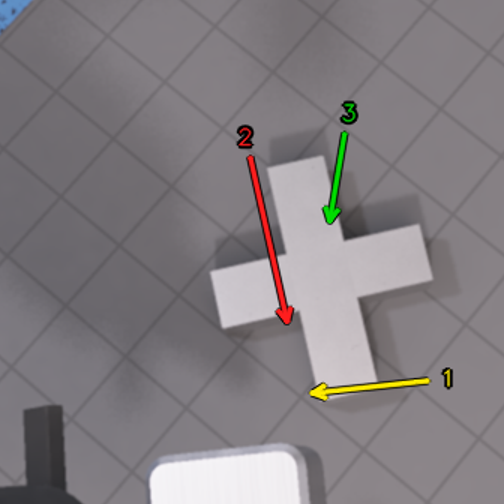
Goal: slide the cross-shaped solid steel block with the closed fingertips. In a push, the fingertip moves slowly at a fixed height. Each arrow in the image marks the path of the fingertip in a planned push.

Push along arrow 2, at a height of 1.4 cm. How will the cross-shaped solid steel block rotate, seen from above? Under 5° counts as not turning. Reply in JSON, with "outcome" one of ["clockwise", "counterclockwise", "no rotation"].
{"outcome": "counterclockwise"}
